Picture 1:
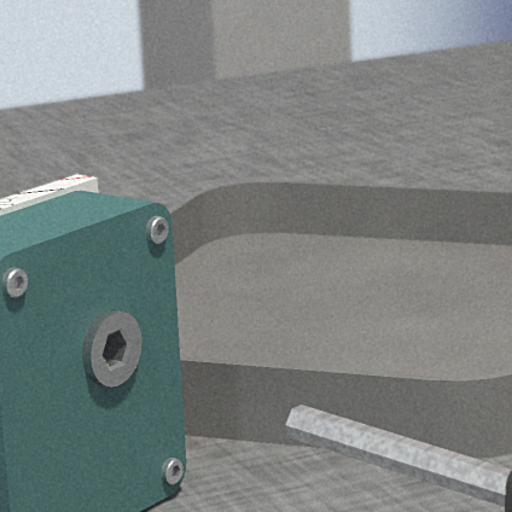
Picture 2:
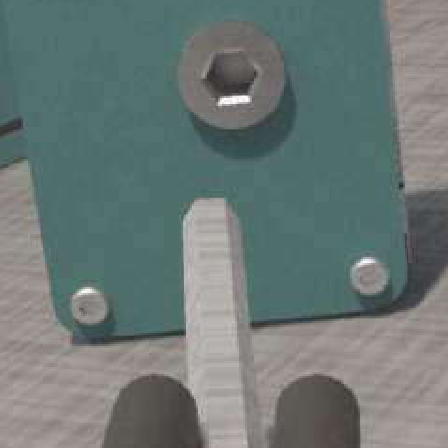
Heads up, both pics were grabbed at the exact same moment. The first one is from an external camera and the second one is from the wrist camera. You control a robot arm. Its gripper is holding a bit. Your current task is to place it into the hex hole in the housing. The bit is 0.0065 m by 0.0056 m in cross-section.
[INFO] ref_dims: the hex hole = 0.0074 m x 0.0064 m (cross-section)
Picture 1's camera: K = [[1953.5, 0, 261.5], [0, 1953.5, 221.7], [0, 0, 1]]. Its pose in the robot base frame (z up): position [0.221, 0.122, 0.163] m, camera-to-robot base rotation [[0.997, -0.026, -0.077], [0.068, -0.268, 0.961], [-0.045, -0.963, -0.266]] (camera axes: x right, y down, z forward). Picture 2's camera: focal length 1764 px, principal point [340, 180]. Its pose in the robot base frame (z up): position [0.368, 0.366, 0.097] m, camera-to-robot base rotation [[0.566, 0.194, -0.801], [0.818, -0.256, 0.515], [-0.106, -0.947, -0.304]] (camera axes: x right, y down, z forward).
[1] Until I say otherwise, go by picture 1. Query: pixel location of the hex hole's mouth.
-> [116, 349]
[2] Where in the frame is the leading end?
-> [293, 420]
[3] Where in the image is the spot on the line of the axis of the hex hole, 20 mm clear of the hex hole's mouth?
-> [195, 366]
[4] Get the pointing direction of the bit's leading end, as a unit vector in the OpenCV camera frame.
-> [-0.83, -0.21, 0.51]
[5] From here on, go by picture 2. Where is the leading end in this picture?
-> [210, 220]
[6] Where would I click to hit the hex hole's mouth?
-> [231, 76]
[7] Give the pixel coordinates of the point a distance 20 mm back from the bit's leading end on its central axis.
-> [216, 300]
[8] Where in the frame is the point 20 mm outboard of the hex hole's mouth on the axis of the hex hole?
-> [224, 115]
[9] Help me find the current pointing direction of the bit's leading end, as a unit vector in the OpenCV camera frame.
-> [-0.10, -0.40, 0.91]
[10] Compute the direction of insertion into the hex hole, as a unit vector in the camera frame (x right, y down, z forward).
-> [-0.02, -0.30, 0.95]
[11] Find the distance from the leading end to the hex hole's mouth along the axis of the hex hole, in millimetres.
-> 44.0
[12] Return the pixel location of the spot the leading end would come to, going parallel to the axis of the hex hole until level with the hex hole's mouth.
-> [227, 116]
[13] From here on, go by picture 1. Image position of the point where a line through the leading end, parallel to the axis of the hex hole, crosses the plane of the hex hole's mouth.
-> [114, 378]
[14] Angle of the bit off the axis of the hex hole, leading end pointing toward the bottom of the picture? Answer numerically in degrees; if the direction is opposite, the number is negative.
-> -4
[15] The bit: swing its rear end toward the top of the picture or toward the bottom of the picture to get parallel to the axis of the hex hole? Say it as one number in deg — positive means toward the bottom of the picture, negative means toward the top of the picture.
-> -4
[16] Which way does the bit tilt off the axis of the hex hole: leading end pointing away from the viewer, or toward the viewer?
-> toward
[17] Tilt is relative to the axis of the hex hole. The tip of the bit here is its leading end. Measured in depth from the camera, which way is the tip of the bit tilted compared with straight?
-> Toward the camera
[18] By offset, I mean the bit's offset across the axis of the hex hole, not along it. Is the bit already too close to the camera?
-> No
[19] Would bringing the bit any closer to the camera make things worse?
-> No
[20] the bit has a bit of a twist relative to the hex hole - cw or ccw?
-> cw
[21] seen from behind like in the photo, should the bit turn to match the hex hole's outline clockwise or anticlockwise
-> anticlockwise
